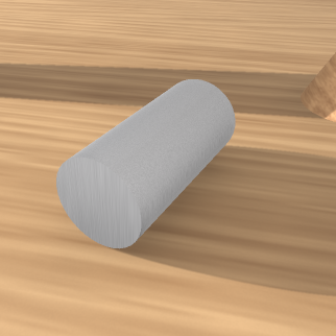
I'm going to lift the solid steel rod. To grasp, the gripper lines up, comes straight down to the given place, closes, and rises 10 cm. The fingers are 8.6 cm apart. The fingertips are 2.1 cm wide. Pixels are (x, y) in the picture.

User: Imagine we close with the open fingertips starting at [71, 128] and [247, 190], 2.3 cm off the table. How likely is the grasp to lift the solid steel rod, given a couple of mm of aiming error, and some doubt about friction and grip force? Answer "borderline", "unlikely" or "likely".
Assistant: borderline
